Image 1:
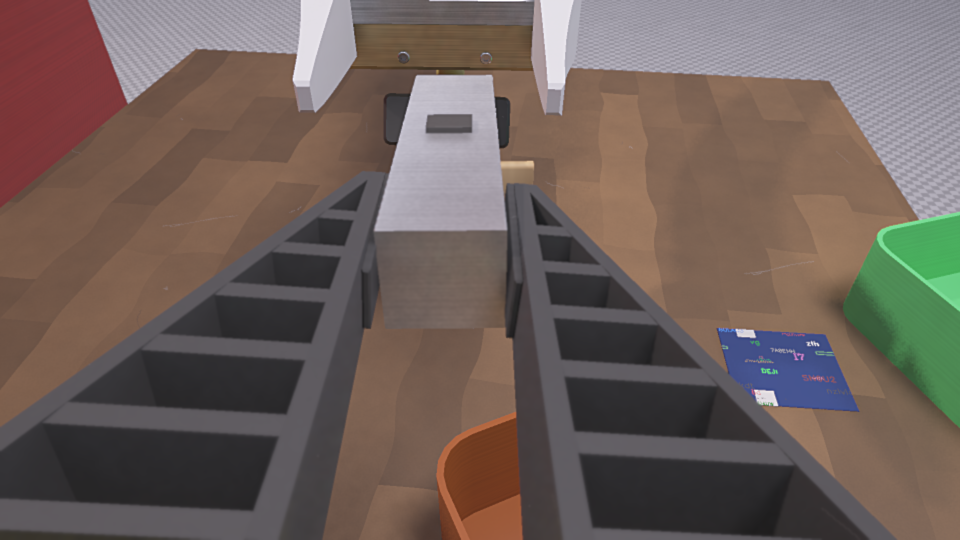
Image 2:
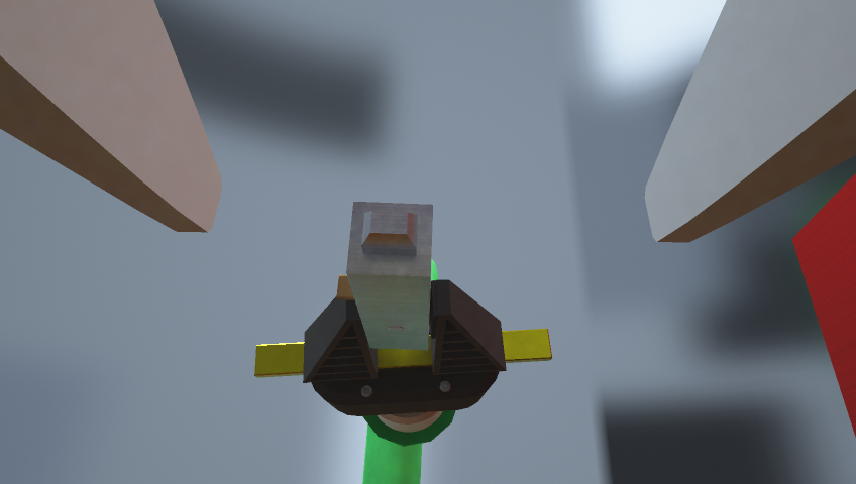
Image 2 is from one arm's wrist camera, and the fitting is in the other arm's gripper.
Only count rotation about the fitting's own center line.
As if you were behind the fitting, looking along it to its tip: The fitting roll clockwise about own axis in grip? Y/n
No
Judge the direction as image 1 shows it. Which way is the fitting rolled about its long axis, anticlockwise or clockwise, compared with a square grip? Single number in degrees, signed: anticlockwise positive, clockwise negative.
+6
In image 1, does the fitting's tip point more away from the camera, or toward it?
Away
